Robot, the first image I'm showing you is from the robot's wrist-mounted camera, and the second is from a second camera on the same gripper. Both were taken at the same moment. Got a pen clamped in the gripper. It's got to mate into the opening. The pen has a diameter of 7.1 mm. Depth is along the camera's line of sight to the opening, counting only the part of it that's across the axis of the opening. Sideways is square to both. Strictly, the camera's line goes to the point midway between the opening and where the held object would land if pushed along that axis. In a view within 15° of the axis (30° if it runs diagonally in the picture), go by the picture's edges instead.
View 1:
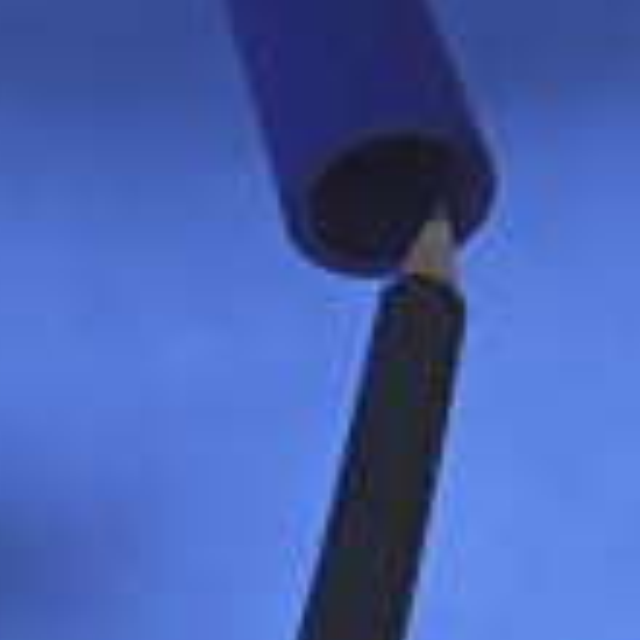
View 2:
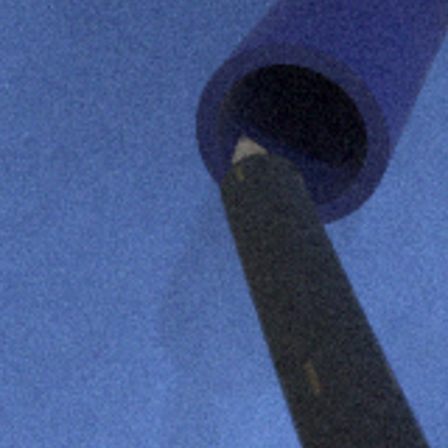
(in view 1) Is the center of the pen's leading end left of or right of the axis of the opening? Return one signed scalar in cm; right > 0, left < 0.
0.4

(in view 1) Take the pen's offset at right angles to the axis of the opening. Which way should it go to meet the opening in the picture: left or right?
Left

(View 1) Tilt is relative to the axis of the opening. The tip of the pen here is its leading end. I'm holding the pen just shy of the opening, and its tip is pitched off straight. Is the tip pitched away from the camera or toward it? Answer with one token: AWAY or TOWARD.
AWAY

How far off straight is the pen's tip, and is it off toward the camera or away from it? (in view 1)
11.6°, away from the camera

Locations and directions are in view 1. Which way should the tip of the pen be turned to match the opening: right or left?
Left

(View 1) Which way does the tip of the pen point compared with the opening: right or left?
Right

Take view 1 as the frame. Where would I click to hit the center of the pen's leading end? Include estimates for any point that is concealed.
(442, 205)

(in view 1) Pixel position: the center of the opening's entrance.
(391, 200)

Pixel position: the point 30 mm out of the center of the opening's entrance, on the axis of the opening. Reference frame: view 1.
(477, 486)

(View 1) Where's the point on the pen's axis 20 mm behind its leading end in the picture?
(410, 367)

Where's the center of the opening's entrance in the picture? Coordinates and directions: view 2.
(290, 137)

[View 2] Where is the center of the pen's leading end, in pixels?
(243, 139)

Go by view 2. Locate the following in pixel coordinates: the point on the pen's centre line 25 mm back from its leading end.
(283, 246)

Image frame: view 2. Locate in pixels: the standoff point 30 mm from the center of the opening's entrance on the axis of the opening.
(202, 276)

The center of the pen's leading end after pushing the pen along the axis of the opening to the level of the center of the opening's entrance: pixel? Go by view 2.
(243, 138)

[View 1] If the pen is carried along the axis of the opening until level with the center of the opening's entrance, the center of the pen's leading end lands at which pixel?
(441, 203)
